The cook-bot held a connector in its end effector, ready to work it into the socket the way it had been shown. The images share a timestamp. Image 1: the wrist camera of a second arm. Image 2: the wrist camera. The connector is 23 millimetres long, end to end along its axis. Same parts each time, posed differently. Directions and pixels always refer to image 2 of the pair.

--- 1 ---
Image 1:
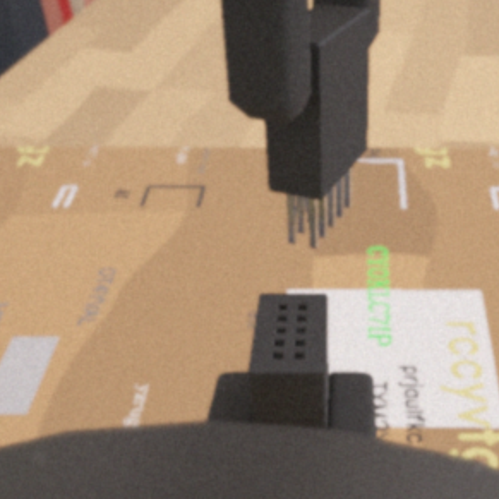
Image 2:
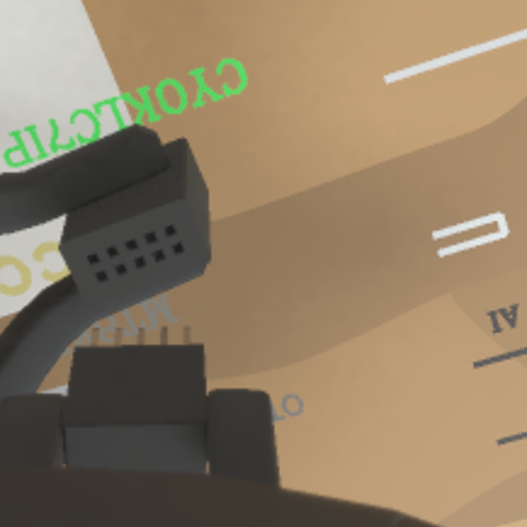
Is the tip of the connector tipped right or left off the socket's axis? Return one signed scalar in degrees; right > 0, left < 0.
-1
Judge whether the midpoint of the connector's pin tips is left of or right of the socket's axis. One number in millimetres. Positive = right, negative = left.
+2
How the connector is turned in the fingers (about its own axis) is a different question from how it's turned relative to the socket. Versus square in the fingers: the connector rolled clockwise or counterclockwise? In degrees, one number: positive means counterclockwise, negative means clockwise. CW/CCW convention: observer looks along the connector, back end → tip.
-1
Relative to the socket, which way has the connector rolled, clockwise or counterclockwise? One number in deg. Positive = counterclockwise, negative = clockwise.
-21
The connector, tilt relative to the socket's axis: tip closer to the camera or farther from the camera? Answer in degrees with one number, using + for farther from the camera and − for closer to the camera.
0
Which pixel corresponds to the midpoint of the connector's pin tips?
(142, 340)
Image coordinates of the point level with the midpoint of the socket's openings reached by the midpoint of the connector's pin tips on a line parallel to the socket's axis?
(146, 282)

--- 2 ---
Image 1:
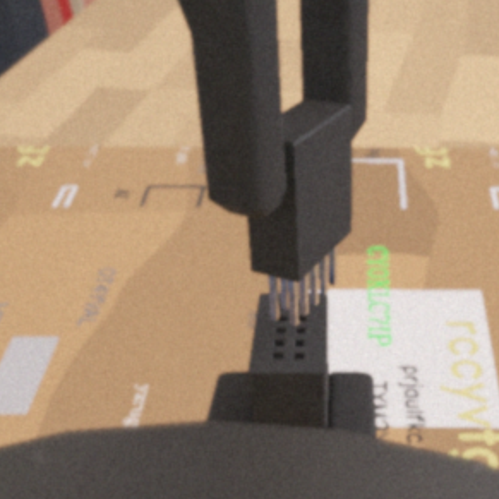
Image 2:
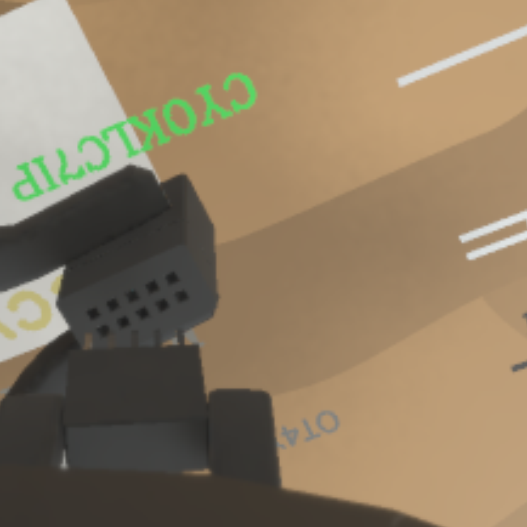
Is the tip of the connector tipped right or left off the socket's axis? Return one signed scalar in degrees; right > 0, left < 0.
-3
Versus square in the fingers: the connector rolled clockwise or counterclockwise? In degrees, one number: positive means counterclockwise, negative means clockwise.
0
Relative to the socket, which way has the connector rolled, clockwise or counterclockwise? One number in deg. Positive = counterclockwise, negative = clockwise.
-25
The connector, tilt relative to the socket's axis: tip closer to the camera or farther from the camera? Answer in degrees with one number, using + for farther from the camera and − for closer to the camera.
+2
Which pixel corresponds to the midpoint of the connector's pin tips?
(135, 343)
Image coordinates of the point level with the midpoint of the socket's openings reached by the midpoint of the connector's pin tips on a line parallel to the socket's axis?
(137, 322)

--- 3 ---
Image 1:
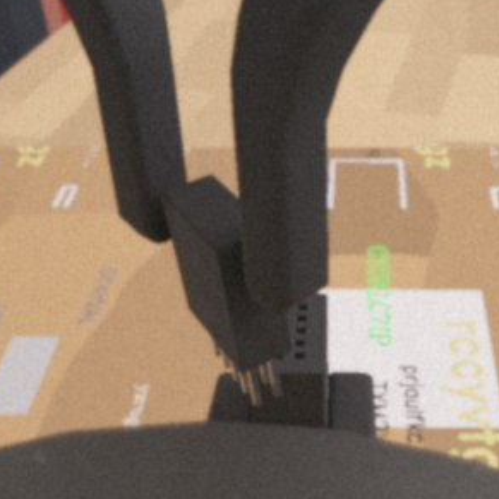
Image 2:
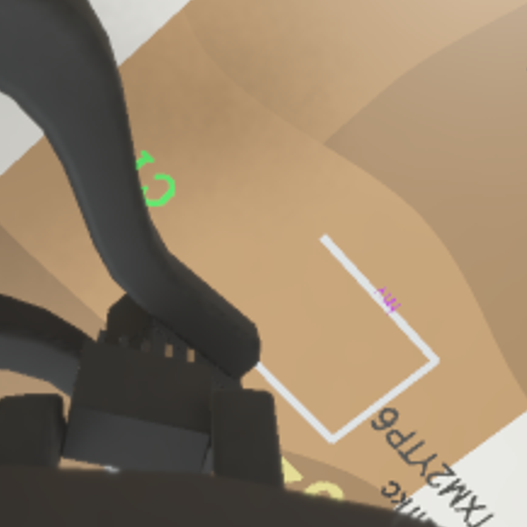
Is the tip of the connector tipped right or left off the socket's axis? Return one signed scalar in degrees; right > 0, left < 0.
0
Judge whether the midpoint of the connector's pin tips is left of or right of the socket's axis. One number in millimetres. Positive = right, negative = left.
-4
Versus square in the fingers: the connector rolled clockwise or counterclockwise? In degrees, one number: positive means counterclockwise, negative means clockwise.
-15
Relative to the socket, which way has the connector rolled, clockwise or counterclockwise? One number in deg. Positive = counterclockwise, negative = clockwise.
+32
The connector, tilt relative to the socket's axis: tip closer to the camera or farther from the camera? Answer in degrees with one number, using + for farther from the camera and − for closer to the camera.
+6
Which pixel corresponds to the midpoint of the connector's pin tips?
(144, 352)
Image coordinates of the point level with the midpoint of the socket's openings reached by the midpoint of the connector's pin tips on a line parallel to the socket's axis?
(144, 351)

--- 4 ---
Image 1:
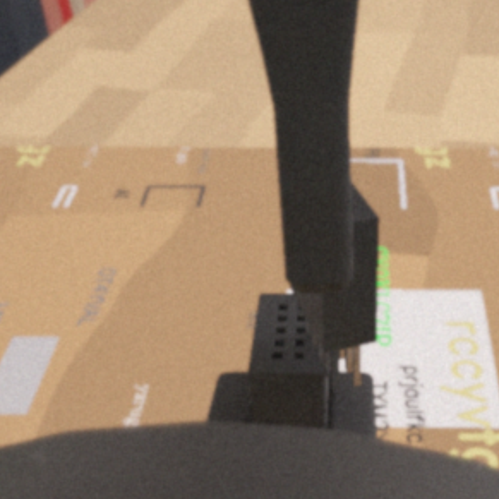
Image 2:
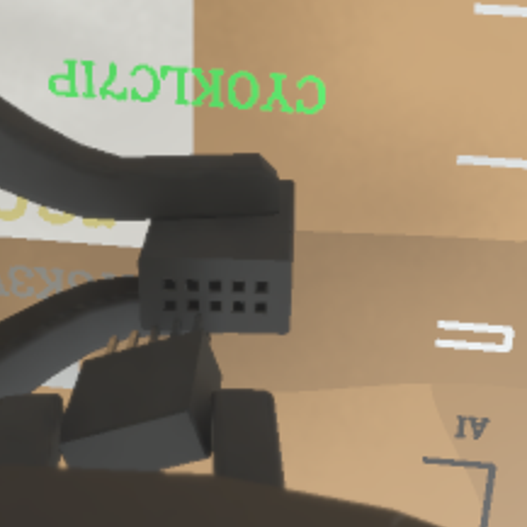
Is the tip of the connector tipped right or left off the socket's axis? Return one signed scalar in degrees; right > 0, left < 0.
0
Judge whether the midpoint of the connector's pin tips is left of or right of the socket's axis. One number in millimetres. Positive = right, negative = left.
-5
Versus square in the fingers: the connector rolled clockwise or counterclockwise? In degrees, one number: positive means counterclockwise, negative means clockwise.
+18
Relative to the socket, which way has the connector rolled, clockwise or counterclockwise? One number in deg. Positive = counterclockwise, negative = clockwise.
+19
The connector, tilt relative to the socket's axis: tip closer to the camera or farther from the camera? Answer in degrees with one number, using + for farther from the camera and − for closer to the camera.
0
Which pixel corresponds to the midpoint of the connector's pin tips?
(160, 337)
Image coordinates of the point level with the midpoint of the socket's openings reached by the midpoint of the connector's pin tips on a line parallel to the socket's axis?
(160, 336)

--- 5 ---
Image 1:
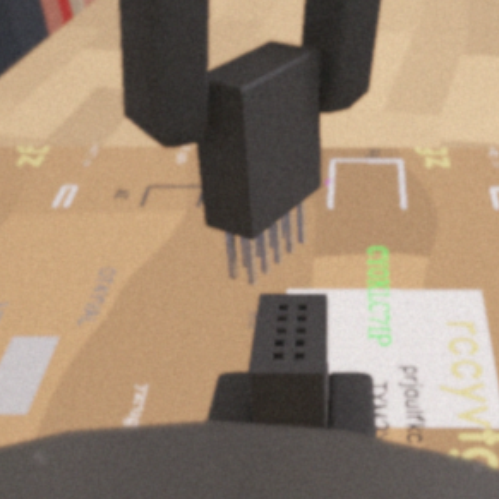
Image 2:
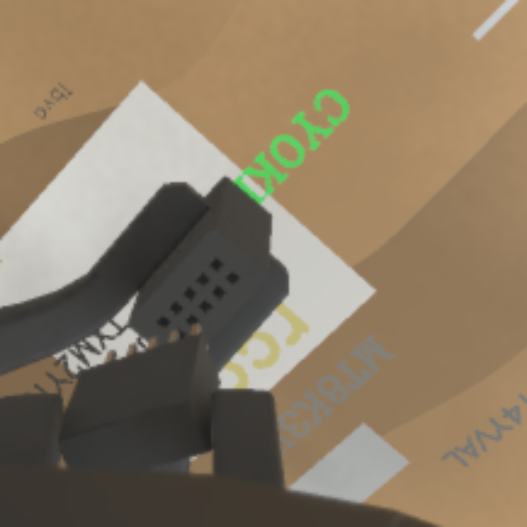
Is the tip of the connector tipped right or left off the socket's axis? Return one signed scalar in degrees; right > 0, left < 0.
0
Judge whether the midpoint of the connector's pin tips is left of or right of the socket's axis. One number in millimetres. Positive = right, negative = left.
-3
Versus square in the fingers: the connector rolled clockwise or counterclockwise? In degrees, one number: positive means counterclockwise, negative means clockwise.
+19
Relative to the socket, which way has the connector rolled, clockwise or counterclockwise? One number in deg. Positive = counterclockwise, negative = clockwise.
-29
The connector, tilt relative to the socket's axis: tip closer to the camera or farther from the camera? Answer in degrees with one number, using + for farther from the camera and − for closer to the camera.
0
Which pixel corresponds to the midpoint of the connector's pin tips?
(158, 349)
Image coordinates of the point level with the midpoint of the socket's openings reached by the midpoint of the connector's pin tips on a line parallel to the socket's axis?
(170, 308)
